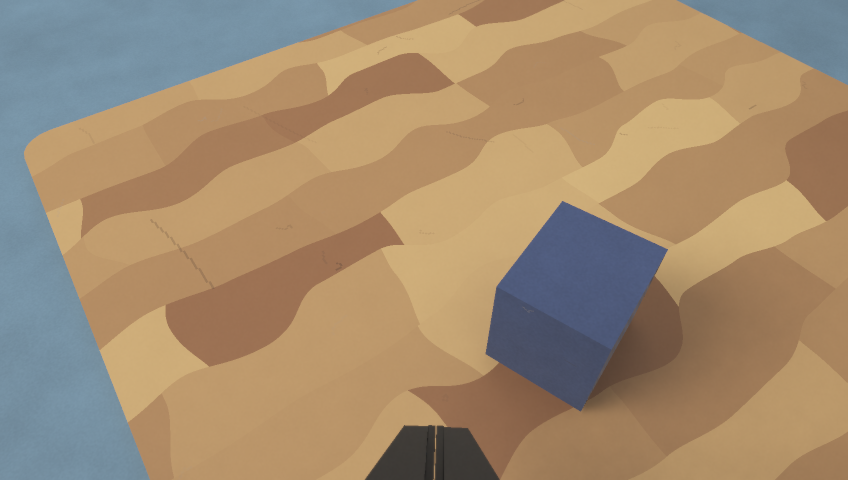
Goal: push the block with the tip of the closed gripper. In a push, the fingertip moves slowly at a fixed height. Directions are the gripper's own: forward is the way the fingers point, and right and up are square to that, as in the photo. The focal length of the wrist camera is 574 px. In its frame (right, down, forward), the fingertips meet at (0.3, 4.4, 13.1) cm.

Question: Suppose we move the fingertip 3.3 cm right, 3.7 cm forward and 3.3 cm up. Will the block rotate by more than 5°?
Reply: Yes.
